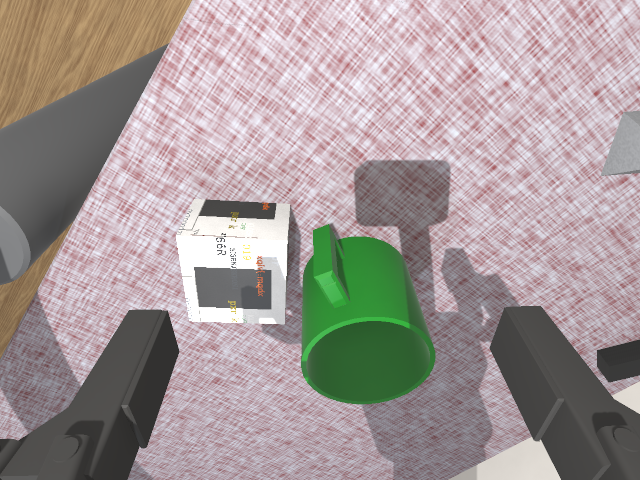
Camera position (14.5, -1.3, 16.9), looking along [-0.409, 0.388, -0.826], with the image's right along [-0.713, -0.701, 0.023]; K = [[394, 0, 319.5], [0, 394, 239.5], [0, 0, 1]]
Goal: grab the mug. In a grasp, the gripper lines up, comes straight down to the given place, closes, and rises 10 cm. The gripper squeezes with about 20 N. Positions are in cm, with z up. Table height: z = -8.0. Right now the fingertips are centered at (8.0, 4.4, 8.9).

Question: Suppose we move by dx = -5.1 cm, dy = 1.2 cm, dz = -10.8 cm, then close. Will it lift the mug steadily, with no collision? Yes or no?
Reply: No
